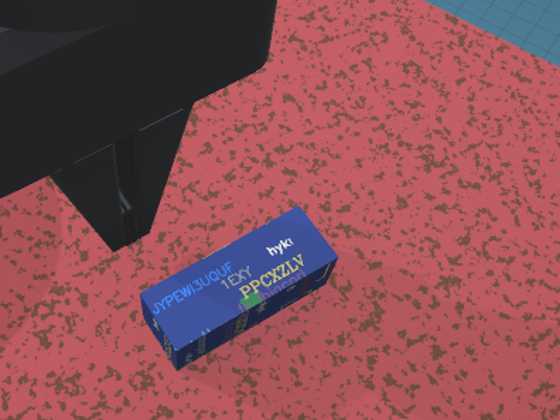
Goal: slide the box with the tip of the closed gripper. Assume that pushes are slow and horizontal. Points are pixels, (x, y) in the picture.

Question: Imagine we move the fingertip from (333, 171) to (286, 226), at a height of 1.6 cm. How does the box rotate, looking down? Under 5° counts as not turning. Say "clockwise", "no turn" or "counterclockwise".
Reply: no turn
